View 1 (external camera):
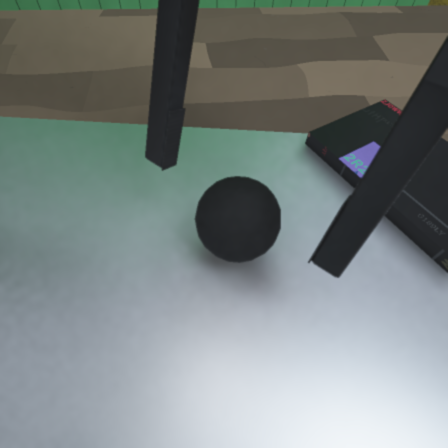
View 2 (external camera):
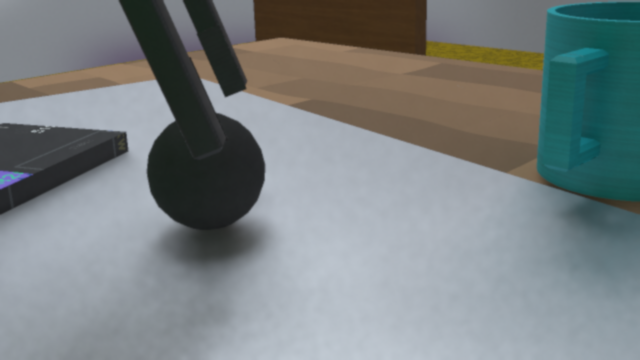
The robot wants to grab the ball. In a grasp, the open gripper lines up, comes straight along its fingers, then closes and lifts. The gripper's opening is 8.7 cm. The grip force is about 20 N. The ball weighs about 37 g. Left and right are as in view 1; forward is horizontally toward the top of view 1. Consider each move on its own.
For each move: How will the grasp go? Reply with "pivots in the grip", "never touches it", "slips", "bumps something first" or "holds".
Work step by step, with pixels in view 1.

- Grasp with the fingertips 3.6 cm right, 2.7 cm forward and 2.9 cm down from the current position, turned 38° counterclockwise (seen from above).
Open fingertips: (219, 201) and (357, 203)
Their height above the table: 1.8 cm
Way in: a finger hits the ball at (219, 182).
Answer: bumps something first

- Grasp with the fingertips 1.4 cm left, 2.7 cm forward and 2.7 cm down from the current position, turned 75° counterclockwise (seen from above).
Open fingertips: (145, 234) and (261, 169)
Their height above the table: 2.1 cm
Way in: clear.
The fingers overlap it by 1.1 cm from their tips.
They meet a corner or a slope.
That's too steep for friction to hold.
Answer: slips

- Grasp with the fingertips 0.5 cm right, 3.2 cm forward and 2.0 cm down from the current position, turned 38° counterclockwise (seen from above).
Open fingertips: (167, 185) and (309, 186)
Their height above the table: 2.7 cm
Way in: clear.
The fingers overlap it by 0.9 cm from their tips.
They meet a corner or a slope.
That's too steep for friction to hold.
Answer: slips

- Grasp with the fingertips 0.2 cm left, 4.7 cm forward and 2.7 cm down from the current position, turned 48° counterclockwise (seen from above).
Open fingertips: (160, 183) and (290, 167)
Their height above the table: 2.0 cm
Way in: clear.
Between the pads: nothing. They close 0.9 cm to the side of it.
Answer: never touches it

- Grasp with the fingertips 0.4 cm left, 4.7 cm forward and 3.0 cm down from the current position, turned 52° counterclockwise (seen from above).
Open fingertips: (158, 191) and (286, 169)
Their height above the table: 1.7 cm
Way in: clear.
Between the pads: nothing. They close 0.9 cm to the side of it.
Answer: never touches it

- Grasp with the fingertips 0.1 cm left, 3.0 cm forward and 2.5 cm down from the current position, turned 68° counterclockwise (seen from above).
Open fingertips: (165, 223) and (286, 169)
Their height above the table: 2.2 cm
Way in: clear.
The fingers overlap it by 1.6 cm from their tips.
They meet a corner or a slope.
That's too steep for friction to hold.
Answer: slips
